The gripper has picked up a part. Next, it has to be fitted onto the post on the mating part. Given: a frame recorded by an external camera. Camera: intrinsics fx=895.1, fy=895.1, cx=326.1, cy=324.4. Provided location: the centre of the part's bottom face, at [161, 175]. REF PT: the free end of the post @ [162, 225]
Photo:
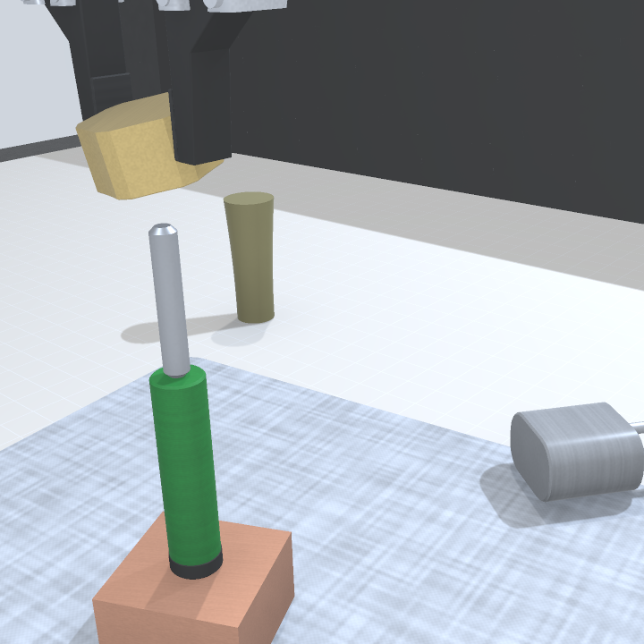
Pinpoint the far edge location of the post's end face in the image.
[162, 223]
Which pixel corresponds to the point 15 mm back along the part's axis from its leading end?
[141, 111]
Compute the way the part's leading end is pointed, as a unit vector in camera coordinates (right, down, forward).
[0.21, 0.87, 0.45]
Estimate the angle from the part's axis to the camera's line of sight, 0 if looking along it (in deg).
75°
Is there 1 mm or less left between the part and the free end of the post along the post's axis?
No
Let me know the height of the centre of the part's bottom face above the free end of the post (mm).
12.0 mm
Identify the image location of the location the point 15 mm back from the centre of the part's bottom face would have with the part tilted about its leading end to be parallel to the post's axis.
[154, 108]
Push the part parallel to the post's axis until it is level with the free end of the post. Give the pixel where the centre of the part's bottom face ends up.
[166, 226]
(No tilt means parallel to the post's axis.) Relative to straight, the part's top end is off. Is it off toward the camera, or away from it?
toward
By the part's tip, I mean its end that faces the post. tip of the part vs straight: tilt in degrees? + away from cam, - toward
+2°
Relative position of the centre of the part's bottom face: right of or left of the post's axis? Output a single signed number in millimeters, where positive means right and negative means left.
1.0
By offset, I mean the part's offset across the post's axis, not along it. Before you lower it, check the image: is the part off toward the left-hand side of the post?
No
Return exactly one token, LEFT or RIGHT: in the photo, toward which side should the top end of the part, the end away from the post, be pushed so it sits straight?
RIGHT
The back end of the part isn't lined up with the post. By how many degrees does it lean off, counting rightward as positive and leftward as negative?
-11°
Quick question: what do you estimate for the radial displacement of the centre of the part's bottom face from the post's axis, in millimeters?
1.3 mm
